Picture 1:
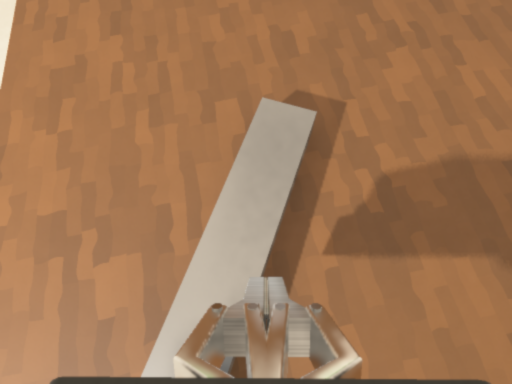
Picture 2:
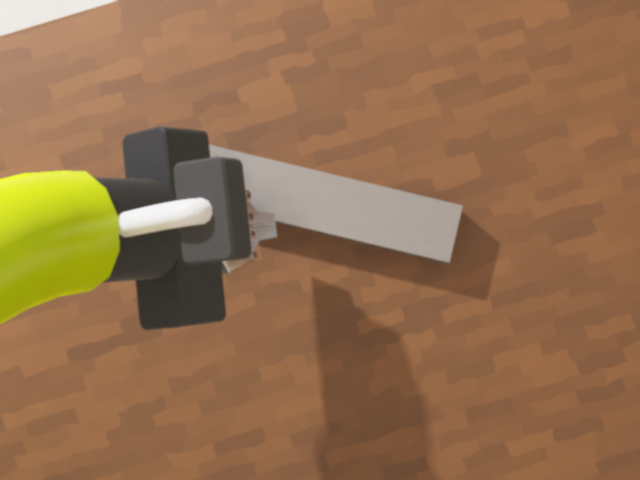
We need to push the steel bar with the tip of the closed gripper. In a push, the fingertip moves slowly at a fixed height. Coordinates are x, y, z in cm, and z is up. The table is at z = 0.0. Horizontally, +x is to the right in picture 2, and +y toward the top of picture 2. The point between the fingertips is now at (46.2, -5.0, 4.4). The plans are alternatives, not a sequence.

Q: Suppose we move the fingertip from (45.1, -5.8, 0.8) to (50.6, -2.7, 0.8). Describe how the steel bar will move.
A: It slides, and turns clockwise by about 20° (seen from above).

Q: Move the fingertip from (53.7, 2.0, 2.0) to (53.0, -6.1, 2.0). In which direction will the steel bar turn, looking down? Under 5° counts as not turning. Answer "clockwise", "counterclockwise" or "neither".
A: clockwise

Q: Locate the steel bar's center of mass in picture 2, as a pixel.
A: (322, 203)

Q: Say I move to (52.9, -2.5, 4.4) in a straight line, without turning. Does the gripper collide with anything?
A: No

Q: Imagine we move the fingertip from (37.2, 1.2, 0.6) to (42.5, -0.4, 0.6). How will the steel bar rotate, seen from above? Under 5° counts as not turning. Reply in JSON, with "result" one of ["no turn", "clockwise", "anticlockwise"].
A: {"result": "no turn"}

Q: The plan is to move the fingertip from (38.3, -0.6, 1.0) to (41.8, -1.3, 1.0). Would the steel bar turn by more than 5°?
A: No.

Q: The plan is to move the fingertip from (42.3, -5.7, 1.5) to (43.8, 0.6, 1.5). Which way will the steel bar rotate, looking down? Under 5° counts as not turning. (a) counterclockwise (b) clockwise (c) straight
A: b

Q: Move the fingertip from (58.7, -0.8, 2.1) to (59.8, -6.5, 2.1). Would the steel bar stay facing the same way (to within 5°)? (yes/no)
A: no

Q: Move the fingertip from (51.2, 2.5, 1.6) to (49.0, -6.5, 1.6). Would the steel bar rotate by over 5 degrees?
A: Yes.

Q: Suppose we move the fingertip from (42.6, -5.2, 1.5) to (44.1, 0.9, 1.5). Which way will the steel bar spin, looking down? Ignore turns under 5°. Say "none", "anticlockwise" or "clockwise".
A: clockwise
